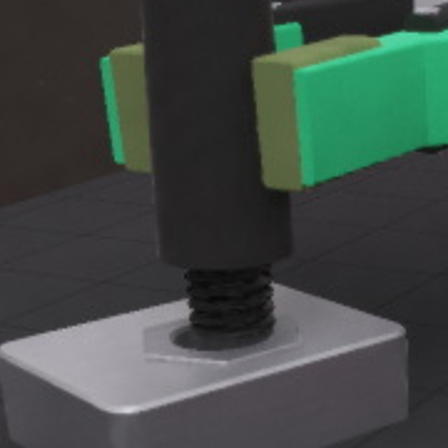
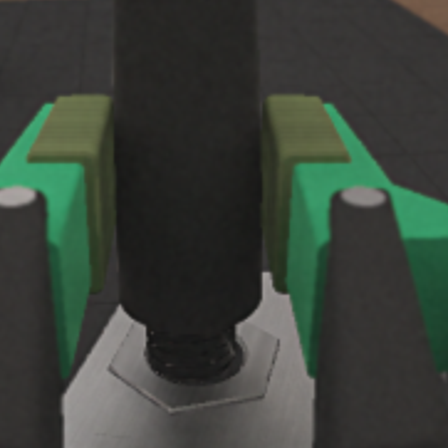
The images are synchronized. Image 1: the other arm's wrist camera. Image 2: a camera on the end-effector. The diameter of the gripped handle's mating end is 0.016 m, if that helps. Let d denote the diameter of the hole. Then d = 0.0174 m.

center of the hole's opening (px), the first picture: [221, 334]
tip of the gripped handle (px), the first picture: [232, 327]
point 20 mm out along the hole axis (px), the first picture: [211, 224]
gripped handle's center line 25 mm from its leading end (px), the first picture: [221, 189]
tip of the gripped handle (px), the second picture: [191, 356]
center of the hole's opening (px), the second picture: [196, 352]
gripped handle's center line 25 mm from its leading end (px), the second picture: [189, 235]
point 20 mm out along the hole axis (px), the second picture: [196, 259]
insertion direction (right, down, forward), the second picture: [0.00, 0.93, 0.36]
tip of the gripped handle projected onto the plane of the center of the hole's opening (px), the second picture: [191, 360]
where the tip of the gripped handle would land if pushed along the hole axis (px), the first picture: [233, 331]

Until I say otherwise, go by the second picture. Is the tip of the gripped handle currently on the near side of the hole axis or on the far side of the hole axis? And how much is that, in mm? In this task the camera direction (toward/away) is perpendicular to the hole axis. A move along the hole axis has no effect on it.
2.3 mm to the near side

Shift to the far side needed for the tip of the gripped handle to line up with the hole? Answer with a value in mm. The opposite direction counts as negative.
2.3

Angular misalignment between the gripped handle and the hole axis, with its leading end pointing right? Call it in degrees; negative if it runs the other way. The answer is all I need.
1
